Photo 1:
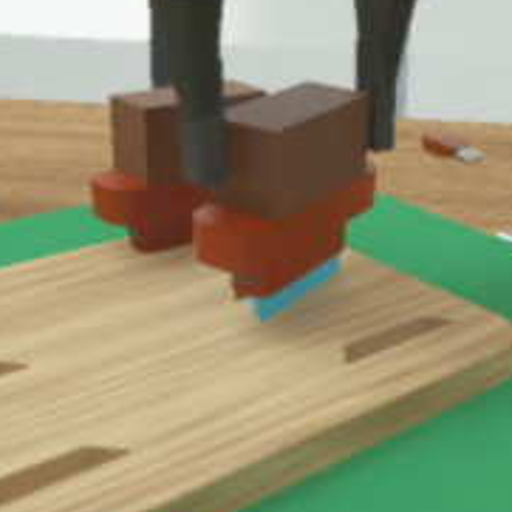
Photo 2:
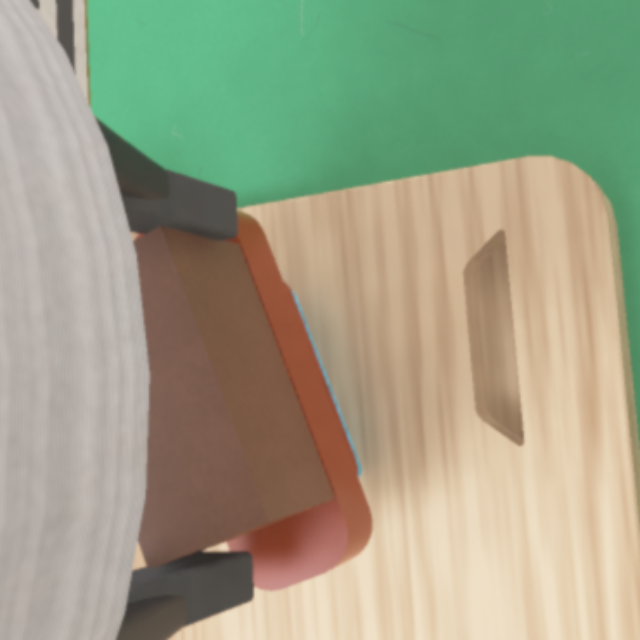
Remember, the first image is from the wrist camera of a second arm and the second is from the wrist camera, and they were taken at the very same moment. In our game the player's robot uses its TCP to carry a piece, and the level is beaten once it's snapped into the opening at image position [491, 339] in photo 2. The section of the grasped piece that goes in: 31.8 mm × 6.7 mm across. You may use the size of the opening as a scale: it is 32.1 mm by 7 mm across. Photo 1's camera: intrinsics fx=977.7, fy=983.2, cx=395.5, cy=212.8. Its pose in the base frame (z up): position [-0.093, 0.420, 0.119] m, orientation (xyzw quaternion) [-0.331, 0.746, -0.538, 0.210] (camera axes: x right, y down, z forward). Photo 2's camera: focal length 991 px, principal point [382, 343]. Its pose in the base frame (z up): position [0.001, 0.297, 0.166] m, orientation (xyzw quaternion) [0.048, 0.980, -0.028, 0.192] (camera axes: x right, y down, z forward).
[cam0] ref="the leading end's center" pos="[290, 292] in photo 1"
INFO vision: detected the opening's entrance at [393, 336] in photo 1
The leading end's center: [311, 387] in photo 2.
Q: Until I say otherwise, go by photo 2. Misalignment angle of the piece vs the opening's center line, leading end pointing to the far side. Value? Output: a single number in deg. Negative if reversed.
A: 2.8

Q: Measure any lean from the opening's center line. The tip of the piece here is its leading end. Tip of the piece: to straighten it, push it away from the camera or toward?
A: Toward

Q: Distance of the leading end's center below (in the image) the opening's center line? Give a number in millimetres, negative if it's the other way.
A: 8.8
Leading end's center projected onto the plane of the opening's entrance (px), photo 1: [290, 296]
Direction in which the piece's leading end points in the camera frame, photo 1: [-0.06, 0.92, 0.38]

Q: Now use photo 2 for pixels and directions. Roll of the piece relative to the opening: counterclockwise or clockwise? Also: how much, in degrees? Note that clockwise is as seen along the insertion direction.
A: Counterclockwise, 17.0°

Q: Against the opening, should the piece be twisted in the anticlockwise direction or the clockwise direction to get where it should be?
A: clockwise

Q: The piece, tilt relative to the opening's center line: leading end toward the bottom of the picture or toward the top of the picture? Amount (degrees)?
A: Up, 1.2°
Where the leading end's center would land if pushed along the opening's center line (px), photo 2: [313, 387]
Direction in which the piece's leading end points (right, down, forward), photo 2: [0.33, 0.01, 0.94]
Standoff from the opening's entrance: 0.9 mm
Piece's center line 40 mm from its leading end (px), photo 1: [292, 126]
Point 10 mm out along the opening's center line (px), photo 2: [471, 336]
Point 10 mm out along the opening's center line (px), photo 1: [395, 293]
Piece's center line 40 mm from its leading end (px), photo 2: [177, 396]

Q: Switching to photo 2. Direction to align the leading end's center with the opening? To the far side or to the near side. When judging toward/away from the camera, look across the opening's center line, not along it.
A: Near side

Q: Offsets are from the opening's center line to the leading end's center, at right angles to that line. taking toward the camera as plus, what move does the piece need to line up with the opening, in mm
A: +28.8 mm

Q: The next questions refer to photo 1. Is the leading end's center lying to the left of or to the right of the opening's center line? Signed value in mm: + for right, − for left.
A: -23.1

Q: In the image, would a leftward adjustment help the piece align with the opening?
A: No

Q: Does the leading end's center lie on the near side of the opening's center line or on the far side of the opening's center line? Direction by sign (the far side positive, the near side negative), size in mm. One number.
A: 19.3

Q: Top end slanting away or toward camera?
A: toward
